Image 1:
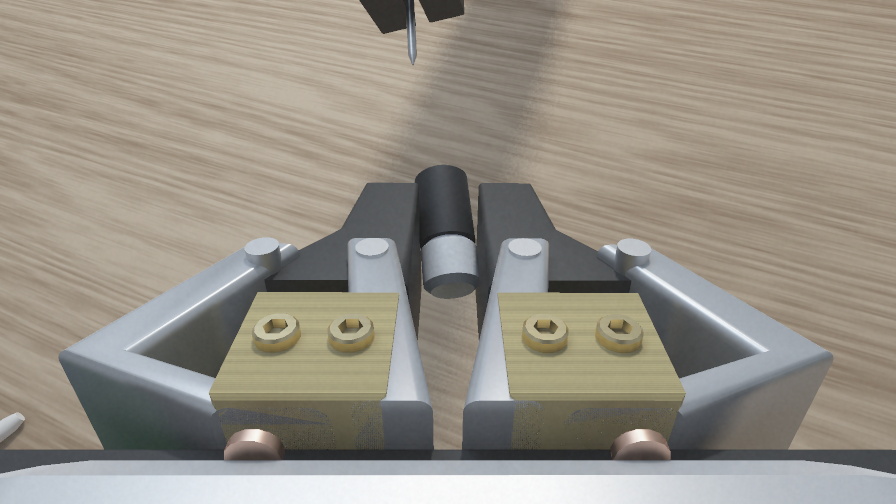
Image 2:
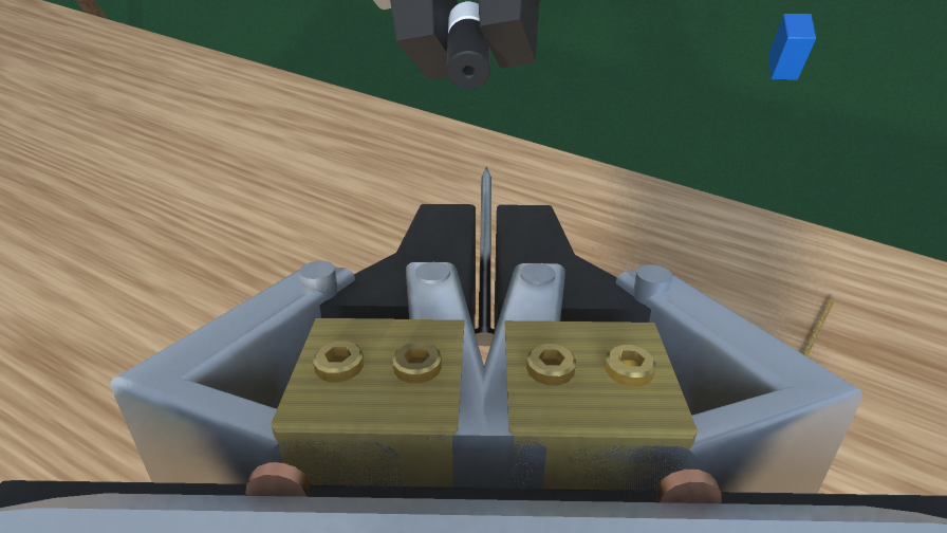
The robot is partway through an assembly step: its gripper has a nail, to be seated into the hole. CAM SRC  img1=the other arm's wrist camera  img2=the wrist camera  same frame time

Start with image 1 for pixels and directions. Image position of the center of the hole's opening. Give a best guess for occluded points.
(440, 178)
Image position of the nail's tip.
(413, 65)
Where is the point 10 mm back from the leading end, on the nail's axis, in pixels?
(411, 33)
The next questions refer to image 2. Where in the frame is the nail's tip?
(486, 167)
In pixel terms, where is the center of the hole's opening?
(468, 71)
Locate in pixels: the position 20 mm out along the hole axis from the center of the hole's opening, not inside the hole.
(468, 125)
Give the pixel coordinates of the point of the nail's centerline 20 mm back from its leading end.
(485, 244)
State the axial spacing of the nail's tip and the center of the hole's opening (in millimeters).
32.1
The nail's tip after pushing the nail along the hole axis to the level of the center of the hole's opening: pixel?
(484, 75)
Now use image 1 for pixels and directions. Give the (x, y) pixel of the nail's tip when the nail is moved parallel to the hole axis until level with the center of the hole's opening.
(424, 184)
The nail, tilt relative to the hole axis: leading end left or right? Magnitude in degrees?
2 degrees left
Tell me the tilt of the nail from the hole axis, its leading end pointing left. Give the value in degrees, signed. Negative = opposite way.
+2
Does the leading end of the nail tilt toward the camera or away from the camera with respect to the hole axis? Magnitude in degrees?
1 degree toward
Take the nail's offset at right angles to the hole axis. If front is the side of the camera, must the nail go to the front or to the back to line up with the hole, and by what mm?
To the front, 1.7 mm.
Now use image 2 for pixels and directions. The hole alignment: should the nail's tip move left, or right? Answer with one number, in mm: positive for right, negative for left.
-3.7
